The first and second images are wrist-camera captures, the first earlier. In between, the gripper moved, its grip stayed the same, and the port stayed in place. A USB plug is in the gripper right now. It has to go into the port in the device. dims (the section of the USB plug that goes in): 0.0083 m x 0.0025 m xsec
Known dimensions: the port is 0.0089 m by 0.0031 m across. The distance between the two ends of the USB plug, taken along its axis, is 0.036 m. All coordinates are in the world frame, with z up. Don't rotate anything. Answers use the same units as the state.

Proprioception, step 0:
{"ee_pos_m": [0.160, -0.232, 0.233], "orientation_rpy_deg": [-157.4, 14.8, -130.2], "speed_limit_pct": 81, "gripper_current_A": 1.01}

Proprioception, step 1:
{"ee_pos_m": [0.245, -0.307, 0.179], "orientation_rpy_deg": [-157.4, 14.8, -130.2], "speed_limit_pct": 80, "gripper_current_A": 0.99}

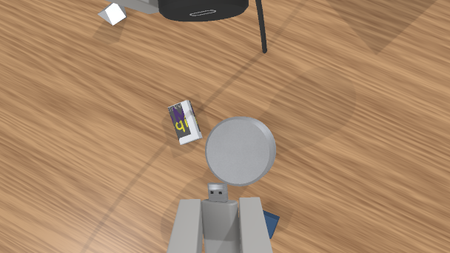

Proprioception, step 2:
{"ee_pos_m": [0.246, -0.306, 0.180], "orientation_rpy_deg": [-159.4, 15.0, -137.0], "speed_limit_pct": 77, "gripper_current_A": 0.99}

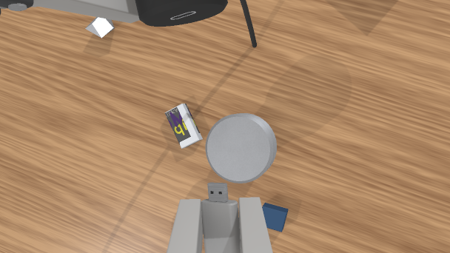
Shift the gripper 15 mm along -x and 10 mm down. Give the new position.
[0.231, -0.306, 0.170]
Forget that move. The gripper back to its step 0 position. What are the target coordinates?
[0.160, -0.232, 0.233]
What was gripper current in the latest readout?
0.99 A
